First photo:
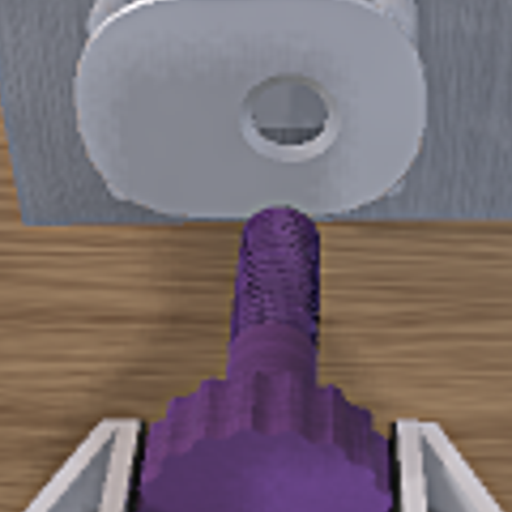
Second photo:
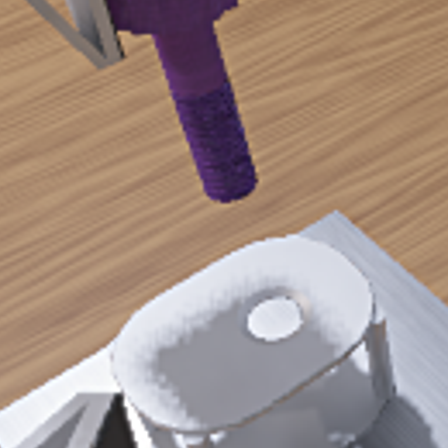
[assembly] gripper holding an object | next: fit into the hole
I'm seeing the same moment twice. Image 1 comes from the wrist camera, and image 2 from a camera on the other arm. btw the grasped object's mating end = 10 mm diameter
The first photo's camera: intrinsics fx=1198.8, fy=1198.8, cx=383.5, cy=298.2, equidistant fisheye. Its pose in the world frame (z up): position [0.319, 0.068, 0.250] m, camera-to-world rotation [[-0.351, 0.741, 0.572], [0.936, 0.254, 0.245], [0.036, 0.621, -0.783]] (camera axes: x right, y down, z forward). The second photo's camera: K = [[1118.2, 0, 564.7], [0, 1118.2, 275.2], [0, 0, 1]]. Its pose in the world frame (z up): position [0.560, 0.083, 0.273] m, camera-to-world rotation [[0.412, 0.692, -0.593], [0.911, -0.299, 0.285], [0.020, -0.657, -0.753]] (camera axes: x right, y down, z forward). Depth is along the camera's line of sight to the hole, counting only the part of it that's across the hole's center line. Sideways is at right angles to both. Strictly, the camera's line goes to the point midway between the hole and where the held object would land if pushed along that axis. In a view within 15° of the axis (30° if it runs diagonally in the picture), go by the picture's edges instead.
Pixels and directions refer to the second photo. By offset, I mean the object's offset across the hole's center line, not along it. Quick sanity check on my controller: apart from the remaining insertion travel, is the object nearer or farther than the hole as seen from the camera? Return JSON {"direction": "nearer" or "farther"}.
{"direction": "farther"}
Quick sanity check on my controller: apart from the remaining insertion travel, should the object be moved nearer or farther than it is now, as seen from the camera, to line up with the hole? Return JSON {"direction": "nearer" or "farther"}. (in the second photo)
{"direction": "nearer"}
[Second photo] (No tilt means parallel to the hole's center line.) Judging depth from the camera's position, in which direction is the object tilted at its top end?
Away from the camera's position
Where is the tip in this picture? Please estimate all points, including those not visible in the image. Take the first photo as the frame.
(280, 238)
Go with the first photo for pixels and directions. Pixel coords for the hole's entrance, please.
(290, 118)
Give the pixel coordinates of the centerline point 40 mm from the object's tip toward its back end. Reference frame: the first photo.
(267, 460)
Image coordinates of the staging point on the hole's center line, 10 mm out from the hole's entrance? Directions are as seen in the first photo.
(287, 153)
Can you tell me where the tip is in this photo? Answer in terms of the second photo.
(231, 185)
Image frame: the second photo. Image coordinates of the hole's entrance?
(274, 314)
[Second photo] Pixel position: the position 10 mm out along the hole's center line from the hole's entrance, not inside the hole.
(265, 282)
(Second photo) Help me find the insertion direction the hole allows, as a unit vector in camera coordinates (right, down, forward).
[-0.02, 0.66, 0.75]
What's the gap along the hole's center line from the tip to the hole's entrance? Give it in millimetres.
34.8 mm
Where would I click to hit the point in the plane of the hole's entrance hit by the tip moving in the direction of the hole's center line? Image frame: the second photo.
(266, 307)
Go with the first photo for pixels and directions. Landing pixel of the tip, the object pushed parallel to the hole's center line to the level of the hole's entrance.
(288, 102)
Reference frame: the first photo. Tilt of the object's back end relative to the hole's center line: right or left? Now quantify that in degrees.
0°
